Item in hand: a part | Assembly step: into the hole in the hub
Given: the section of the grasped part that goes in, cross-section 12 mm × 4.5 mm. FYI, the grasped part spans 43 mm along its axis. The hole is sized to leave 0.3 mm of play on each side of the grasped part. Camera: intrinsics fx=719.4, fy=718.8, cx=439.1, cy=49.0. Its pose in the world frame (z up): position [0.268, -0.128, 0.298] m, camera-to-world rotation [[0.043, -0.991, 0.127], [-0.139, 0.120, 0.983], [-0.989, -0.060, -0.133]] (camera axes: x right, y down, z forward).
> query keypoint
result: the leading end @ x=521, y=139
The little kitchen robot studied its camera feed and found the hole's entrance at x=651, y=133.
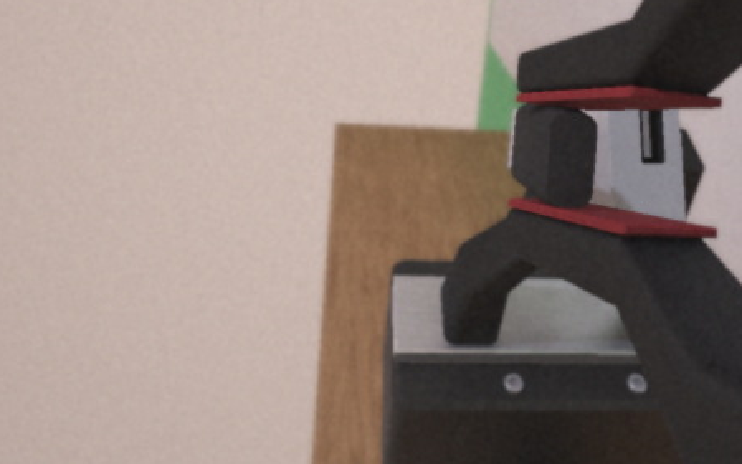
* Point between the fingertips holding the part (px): x=550, y=152
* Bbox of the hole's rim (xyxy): [638, 103, 665, 164]
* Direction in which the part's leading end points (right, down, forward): [-0.06, 0.05, 1.00]
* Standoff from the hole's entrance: 0.6 mm
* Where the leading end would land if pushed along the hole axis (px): x=520, y=139
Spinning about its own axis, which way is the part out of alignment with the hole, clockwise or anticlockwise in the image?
It's out clockwise.
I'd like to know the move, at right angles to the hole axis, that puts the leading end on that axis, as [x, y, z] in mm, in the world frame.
[2.4, -2.3, -27.2]
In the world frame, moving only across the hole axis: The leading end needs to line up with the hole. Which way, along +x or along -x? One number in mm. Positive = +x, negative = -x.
2.4
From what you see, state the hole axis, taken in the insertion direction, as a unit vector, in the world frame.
[0.00, 1.00, -0.08]
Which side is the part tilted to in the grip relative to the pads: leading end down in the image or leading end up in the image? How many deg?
Up, 4°
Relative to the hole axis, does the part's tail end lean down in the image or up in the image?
Down
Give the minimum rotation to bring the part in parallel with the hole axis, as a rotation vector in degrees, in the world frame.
[0, 0, 4]
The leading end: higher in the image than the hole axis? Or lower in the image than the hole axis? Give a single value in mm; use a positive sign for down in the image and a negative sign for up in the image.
1.2
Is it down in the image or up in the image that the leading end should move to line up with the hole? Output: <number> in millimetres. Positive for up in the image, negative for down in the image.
1.2
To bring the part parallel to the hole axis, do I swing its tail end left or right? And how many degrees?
0°
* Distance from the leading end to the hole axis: 27.4 mm
